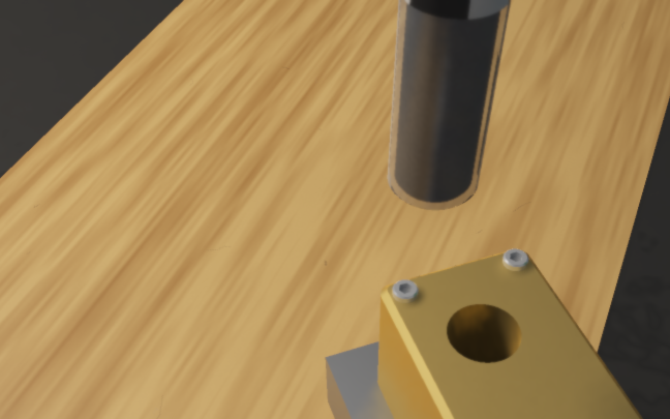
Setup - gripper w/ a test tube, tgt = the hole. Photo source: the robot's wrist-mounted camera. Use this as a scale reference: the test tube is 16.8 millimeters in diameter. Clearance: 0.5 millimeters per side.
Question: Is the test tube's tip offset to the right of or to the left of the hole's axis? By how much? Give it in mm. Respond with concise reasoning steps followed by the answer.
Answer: Lower end at (432, 182), hole at (483, 332)
Gap along the axis ≈ 52.3 mm
Pushed straight in, it lands at (416, 349)
Its miss has a component of 64.1 px to the left
Scale that way ≈ 4.26 px/mm
Offset = 64.1 / 4.26 = 15.0 mm
So: 15.0 mm left
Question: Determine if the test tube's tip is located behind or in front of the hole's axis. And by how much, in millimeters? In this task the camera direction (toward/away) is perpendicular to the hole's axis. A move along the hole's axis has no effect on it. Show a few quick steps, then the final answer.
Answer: Lower end at (432, 182), hole at (483, 332)
Gap along the axis ≈ 52.3 mm
Pushed straight in, it lands at (416, 349)
Its miss has a component of 27.1 px toward the viewer
Scale that way ≈ 3.34 px/mm
Offset = 27.1 / 3.34 = 8.1 mm
So: 8.1 mm in front
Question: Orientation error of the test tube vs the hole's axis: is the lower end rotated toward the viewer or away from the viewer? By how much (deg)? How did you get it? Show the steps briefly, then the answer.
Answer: Lower end at (432, 182)
30 mm back along its center line: (449, 37)
If it were straight, that would be at (445, 38)
The difference has a component of 0.6 px away from the viewer
At about 3.58 px/mm, that's 0.6 / 3.58 = 0.2 mm
Its rear end leans asin(0.2 / 30) = 0° that way
So: 0°
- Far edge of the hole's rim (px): (487, 304)
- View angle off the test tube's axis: 49°
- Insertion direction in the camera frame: [0.02, 0.64, 0.77]
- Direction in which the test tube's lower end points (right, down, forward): [0.00, 0.64, 0.77]
